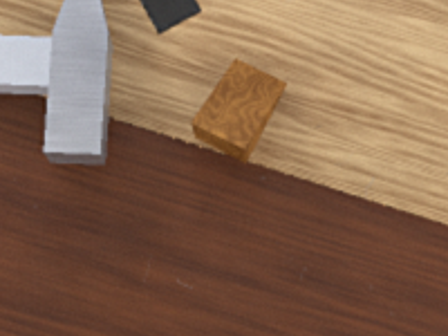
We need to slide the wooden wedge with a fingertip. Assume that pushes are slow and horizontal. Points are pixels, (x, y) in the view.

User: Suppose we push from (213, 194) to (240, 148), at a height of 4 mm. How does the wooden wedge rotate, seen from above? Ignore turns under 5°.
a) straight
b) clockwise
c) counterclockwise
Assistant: c
